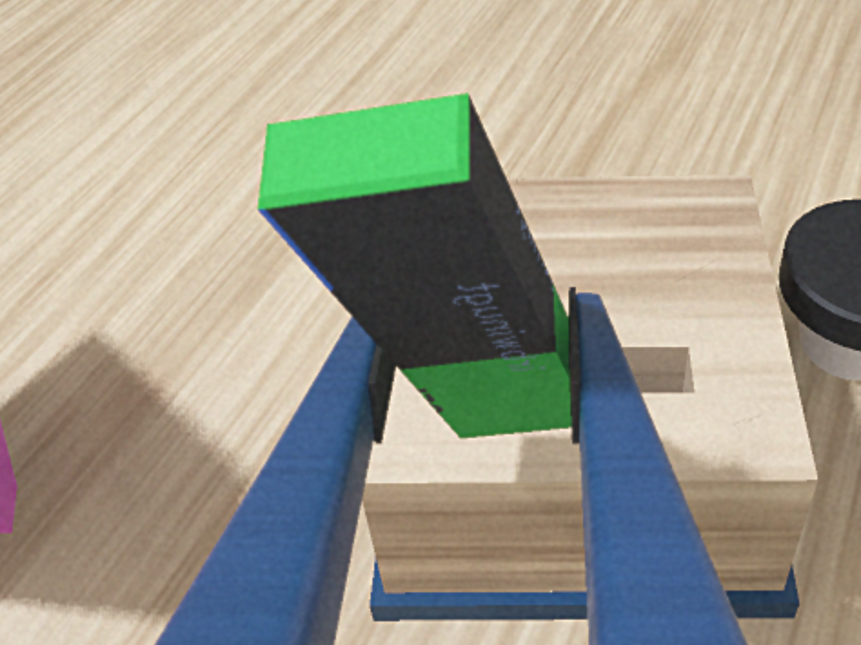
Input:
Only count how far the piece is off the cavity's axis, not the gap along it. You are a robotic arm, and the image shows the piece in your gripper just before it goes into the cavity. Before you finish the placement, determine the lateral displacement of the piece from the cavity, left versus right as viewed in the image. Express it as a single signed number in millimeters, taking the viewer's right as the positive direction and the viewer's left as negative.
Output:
-17.3 mm

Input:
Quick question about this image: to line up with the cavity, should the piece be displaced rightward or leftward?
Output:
It should be displaced rightward.

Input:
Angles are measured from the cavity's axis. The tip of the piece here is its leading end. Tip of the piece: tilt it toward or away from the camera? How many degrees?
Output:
Toward, 17.4°

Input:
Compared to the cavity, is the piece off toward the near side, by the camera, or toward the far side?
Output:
Toward the near side, 21.1 mm.

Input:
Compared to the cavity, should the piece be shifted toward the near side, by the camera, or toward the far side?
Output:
Toward the far side, 21.1 mm.

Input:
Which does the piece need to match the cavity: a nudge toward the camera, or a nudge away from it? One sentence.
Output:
It needs a nudge away from the camera.

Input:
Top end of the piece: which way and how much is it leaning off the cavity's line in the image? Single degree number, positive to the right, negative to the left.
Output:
-10.3°

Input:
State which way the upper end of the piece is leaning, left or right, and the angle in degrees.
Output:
Left, 10.3 degrees
